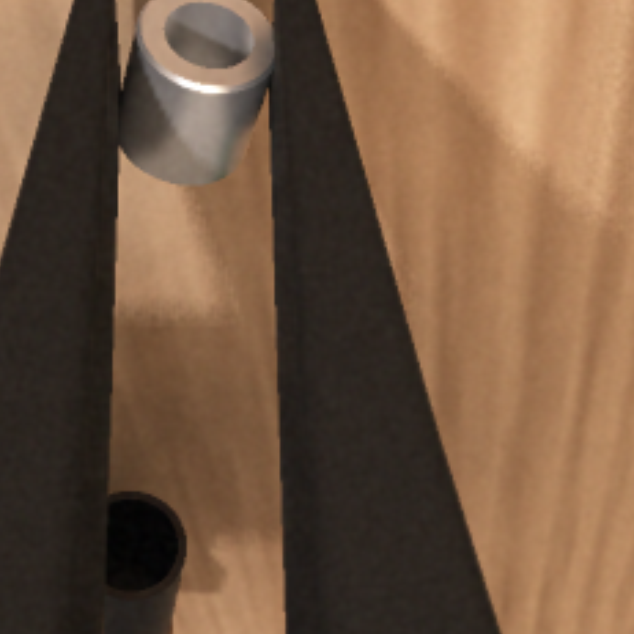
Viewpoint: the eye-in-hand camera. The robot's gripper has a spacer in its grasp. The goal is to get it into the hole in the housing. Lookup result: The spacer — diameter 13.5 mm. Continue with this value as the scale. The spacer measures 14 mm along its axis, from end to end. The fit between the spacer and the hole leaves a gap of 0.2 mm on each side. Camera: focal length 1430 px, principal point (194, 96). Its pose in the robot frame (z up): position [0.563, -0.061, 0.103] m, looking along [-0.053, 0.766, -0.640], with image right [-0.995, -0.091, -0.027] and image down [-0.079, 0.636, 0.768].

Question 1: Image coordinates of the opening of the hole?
(130, 544)
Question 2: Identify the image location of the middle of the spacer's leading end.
(181, 131)
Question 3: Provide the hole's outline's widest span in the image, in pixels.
96 px
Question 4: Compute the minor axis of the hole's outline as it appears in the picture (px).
92 px
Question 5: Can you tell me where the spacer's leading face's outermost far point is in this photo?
(188, 82)
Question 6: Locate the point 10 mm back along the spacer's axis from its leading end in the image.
(200, 64)
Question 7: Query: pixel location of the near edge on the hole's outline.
(124, 591)
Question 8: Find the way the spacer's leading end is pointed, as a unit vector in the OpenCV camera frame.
[-0.19, 0.65, 0.74]
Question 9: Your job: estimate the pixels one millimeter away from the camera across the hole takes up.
6.7
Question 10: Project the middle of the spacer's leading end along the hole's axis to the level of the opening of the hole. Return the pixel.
(130, 508)
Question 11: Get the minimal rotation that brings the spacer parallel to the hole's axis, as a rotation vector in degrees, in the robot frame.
[-2, 0, 6]
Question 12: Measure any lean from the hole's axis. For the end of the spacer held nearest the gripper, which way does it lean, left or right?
right
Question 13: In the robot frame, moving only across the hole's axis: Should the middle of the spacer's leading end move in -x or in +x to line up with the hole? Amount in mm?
-x, 0.4 mm
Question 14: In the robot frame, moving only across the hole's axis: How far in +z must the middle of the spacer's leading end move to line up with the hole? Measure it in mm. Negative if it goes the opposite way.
5.3
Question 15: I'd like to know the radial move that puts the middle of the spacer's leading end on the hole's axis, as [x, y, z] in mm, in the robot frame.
[-0.4, 0.0, 5.3]
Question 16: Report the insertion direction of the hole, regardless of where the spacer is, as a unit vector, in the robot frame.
[0.00, 1.00, 0.00]
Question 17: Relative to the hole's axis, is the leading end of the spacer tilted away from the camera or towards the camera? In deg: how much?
towards, 2°
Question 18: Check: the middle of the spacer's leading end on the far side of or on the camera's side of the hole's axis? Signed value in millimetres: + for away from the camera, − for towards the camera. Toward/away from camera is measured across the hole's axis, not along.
5.3
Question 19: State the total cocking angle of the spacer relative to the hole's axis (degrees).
6°
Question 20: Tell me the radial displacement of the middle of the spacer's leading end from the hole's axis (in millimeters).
5.4 mm
